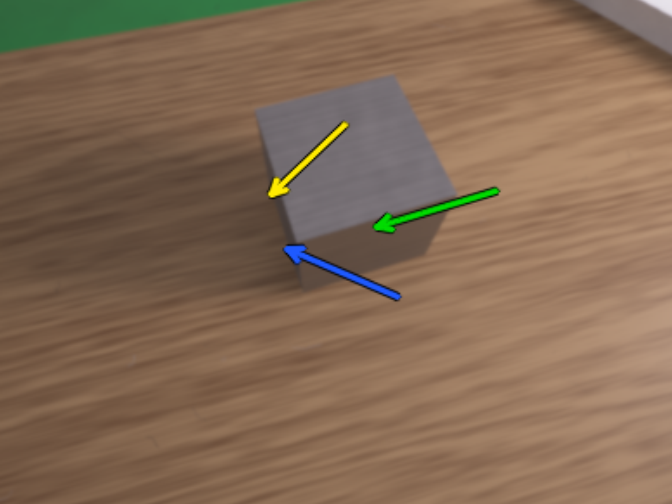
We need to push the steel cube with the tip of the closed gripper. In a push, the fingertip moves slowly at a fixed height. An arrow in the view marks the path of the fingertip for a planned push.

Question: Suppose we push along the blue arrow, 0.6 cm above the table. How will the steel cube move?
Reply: It slides, and turns clockwise by about 30° (seen from above).
